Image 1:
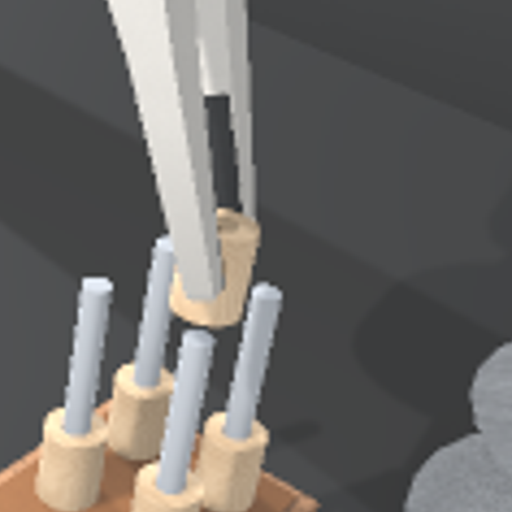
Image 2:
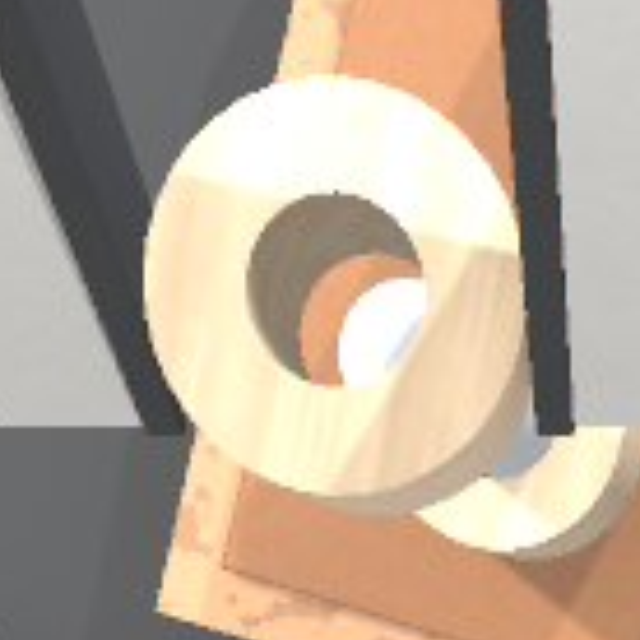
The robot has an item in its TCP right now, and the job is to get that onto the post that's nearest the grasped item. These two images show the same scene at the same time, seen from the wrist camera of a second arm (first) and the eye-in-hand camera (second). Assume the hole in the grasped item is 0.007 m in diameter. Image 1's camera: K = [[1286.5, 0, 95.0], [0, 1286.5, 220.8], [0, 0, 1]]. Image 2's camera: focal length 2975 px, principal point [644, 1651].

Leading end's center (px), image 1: [204, 308]
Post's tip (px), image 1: [198, 338]
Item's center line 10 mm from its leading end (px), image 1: [214, 265]
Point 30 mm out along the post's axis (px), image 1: [223, 211]
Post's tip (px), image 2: [406, 353]
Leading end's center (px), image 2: [377, 338]
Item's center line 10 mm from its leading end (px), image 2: [357, 315]
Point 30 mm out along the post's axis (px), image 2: [292, 276]
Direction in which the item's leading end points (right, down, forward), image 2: [0.00, -0.32, 0.95]
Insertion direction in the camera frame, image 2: [0.07, -0.32, 0.95]
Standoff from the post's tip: 0.0075 m
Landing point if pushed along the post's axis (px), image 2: [401, 354]
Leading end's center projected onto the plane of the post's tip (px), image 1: [198, 339]

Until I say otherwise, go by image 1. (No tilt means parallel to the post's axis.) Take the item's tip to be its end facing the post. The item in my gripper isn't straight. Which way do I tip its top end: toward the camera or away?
Toward the camera.

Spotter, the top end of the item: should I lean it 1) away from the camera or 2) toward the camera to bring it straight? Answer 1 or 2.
2

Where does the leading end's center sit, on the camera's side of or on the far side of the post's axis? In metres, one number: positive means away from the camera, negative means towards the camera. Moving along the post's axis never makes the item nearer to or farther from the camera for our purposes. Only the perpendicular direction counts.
-0.0002
